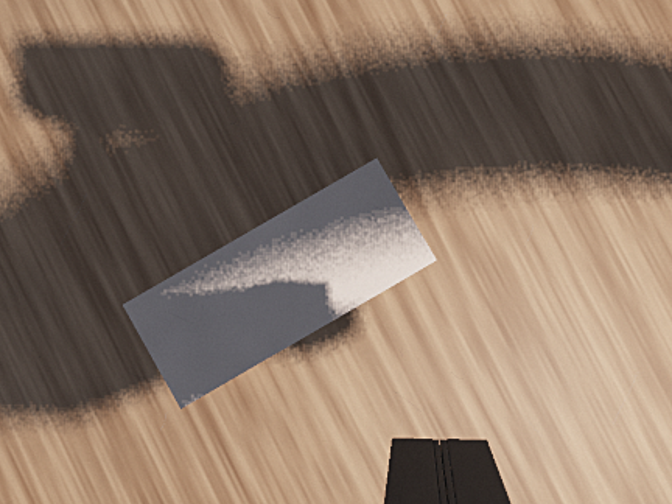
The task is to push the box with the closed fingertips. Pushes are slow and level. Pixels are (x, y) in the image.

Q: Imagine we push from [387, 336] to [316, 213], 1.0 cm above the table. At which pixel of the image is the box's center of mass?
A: [290, 281]

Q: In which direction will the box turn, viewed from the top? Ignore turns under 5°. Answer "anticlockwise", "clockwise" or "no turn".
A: anticlockwise
